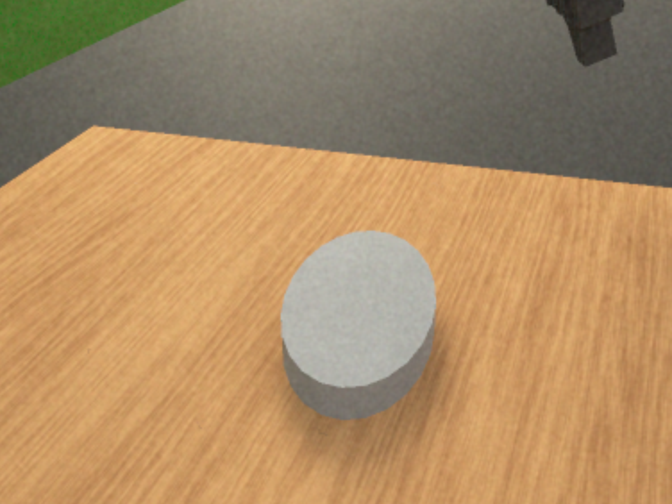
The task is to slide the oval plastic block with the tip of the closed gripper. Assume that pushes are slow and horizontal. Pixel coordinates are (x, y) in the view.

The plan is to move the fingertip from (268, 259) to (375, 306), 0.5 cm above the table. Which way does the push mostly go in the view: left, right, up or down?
right

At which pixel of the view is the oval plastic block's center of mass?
(359, 313)

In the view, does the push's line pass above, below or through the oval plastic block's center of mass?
Above it

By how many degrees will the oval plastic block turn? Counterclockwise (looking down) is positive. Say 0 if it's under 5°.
-22
